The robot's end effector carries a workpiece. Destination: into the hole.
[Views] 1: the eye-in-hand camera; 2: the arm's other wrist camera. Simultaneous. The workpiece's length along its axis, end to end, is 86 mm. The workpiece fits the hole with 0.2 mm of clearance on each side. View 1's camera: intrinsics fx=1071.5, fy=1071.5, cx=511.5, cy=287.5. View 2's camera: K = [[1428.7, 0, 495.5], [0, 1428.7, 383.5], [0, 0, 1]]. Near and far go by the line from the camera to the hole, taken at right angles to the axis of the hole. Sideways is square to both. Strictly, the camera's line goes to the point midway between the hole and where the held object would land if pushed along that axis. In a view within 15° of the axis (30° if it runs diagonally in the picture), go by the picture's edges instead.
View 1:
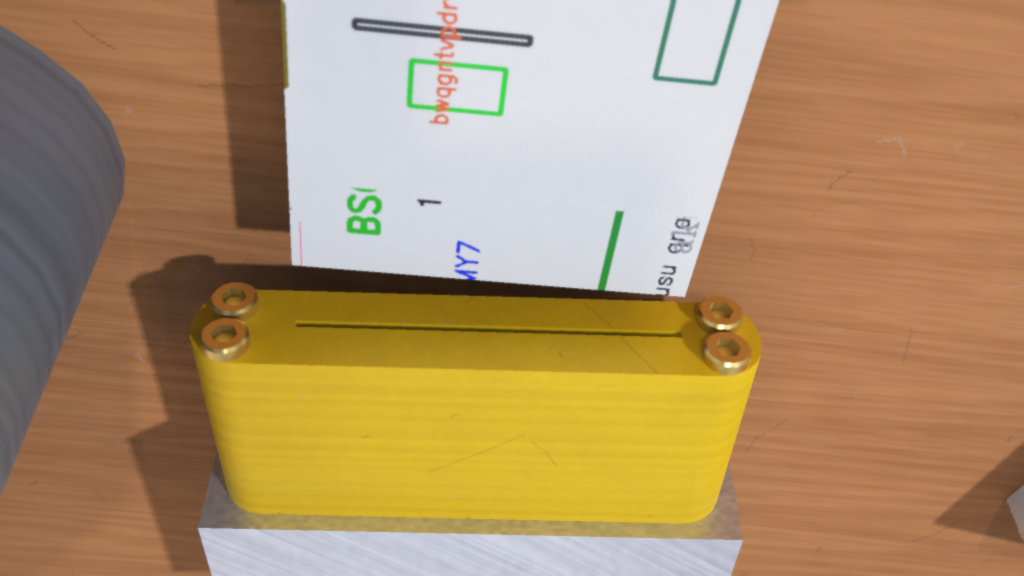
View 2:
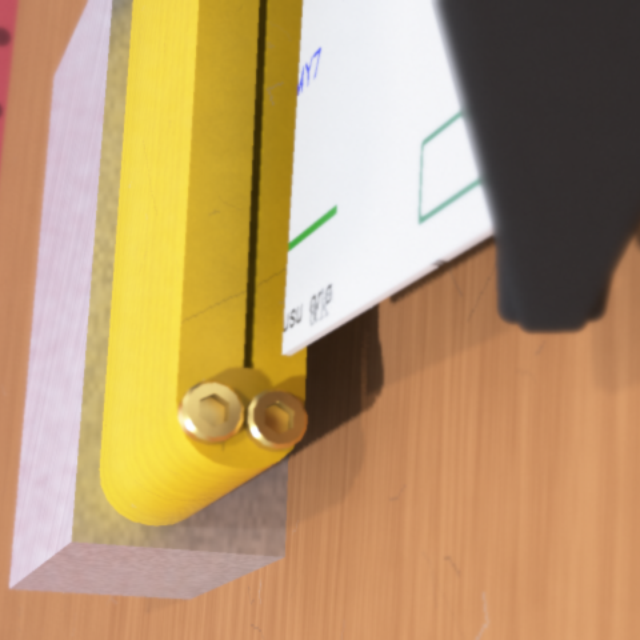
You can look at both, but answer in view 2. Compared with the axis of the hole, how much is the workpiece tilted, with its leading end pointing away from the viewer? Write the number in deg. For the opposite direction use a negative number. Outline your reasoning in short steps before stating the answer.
If it were straight, the workpiece would be seen about 32° from end-on
It's seen about 29° from end-on
Its tail end leans 32 - 29 = 3° toward the viewer, so its leading end points away from the viewer
Final answer: 3
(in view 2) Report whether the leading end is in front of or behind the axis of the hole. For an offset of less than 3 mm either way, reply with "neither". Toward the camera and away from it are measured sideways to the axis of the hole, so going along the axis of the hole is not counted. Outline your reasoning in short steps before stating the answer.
View 2: leading end at (299, 115), hole at (258, 138)
View 1: leading end at (491, 279), hole at (489, 328)
Let g be the gap along the axis, d the offset away from view 2's camera, and s the offset to the right in view 2
s ≈ 1.9 mm
In view 2 it looks 4.8 mm out along the axis: 0.51 g + 0.86 d - 0.01 s = 4.8
In view 1 it looks -0.1 mm across the axis (right is positive): -0.85 d + 0.52 s = -0.1
Solving: g = 7.3 mm, d = 1.3 mm
Final answer: neither
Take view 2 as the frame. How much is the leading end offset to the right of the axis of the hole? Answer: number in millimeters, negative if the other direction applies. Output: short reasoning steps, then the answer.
Leading end at (299, 115), hole at (258, 138)
Gap along the axis ≈ 7.4 mm
Pushed straight in, it lands at (277, 142)
Its miss has a component of 17.2 px to the right
Scale that way ≈ 9.04 px/mm
Offset = 17.2 / 9.04 = 1.9 mm
Final answer: 1.9
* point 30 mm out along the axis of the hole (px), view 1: (496, 158)
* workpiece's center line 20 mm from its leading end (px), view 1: (506, 164)
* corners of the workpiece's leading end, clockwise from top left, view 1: (303, 262), (673, 292), (674, 297), (302, 266)
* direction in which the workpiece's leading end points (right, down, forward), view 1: [-0.11, 0.71, 0.70]
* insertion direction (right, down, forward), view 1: [-0.04, 0.72, 0.70]
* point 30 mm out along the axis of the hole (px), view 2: (358, 13)
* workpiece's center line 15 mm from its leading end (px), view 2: (350, 64)
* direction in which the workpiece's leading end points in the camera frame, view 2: [-0.46, 0.18, 0.87]
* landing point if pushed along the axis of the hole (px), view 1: (489, 317)
